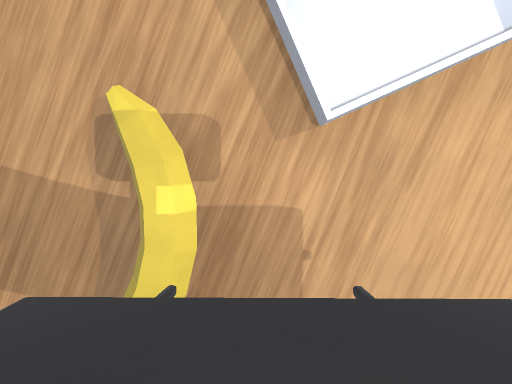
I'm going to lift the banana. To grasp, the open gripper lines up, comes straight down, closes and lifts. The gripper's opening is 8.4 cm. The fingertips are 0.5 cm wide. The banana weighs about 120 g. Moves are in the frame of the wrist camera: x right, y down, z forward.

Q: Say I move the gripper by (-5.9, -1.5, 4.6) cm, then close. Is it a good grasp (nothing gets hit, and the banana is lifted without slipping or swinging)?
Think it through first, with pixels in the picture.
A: Open fingertips: (102, 241) and (234, 241)
Their height above the table: 1.3 cm
Way in: clear.
The fingers overlap it by 1.8 cm from their tips.
Width at the pads: 3.5 cm
Once gripped, the pads press on it about 5° from head-on.
Weight: about 120 g
Center of mass: (151, 241), 1.1 cm horizontally from the middle of where it's gripped
The pads can hold that.
Answer: Yes.

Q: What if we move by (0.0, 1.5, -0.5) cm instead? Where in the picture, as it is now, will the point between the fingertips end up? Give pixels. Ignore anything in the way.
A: (264, 326)

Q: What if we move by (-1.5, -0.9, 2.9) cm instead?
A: (237, 258)

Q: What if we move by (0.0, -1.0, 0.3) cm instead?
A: (263, 266)

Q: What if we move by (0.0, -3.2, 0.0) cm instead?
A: (264, 222)

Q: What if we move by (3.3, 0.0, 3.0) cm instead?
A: (319, 272)

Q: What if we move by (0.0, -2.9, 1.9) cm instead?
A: (263, 224)
